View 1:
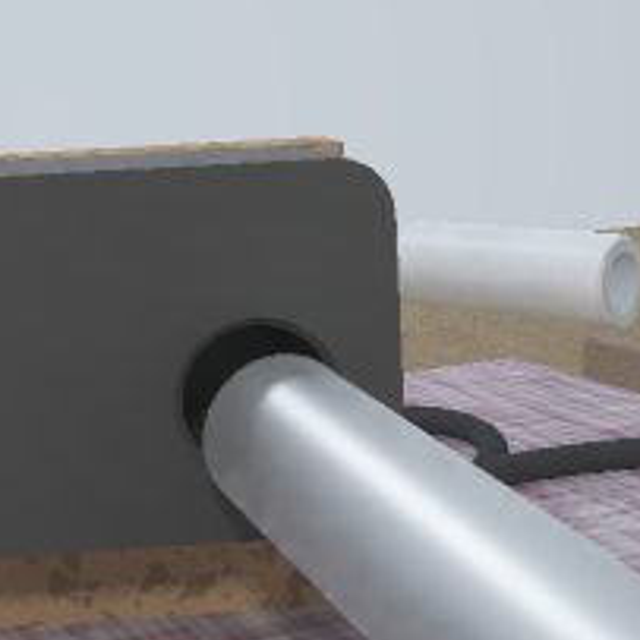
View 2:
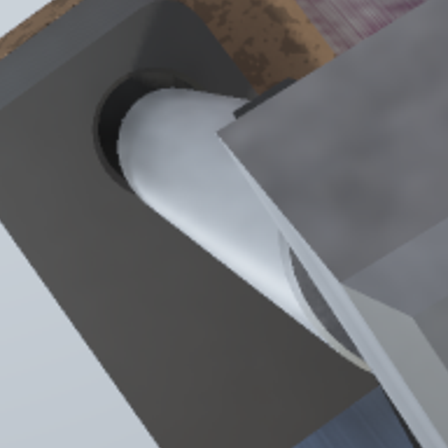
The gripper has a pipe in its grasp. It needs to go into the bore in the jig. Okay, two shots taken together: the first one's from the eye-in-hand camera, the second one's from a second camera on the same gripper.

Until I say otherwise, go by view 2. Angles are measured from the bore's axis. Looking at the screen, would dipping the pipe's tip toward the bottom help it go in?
No

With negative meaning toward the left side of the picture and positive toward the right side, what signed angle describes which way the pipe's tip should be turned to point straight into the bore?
-3°

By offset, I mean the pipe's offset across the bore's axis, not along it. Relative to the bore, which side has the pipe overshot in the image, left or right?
Right
